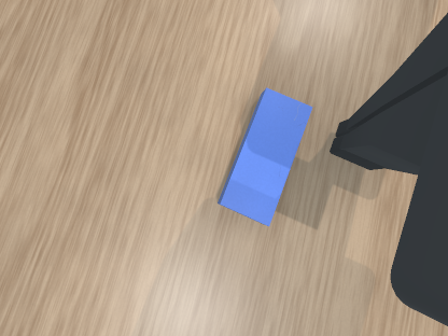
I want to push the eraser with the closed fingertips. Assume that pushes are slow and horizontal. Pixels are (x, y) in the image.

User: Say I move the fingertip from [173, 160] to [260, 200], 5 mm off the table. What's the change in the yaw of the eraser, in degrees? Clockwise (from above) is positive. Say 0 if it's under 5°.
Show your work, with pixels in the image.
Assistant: In the image, it goes mostly right.
The center of mass is at [264, 155].
The push's line passes below the center of mass.
Pushing right, below the center of mass, turns it counterclockwise.
Answer: -43
